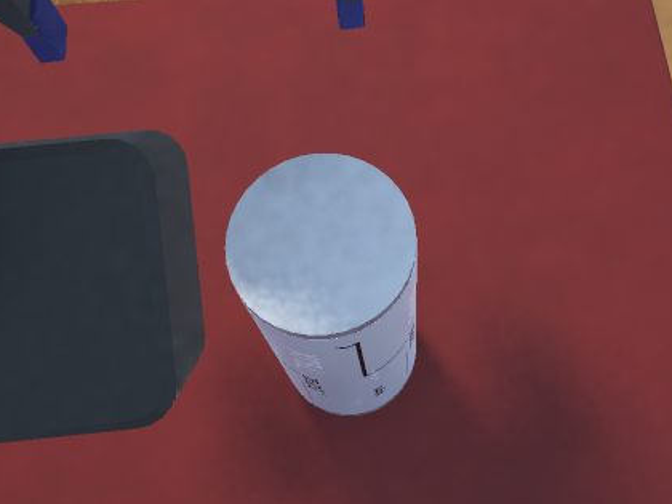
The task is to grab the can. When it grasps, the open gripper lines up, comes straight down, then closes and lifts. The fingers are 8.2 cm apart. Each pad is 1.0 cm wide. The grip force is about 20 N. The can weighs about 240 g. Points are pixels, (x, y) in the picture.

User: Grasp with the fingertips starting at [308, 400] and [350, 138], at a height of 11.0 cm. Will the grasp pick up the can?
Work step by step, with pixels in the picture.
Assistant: Way in: clear.
The fingers overlap it by 2.4 cm from their tips.
Width at the pads: 5.2 cm
Once gripped, the pads press on it head-on.
Weight: about 240 g
Center of mass: [338, 304], 0.1 cm horizontally from the middle of where it's gripped
The pads can hold that.
Answer: Yes.
